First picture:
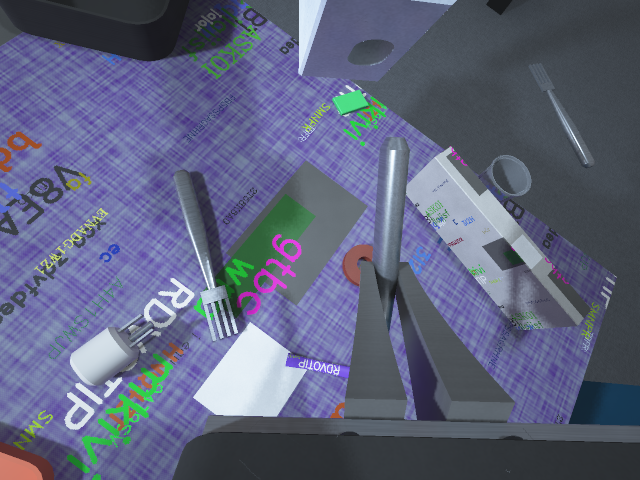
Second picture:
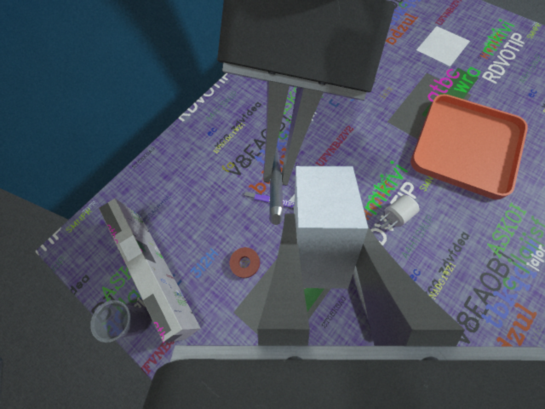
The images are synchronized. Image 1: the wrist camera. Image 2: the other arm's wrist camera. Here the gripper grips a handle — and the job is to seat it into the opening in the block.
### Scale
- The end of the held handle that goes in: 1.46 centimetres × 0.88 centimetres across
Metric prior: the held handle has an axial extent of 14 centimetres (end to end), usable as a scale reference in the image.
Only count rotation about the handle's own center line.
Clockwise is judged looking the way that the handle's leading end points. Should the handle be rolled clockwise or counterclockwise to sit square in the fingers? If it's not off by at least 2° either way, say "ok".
Counterclockwise

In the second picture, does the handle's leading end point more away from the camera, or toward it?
Toward

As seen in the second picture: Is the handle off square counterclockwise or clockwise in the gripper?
Counterclockwise

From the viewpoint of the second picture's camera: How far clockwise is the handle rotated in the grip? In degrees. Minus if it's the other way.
-9

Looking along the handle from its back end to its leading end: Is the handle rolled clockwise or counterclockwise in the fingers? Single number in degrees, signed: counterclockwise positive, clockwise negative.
-9
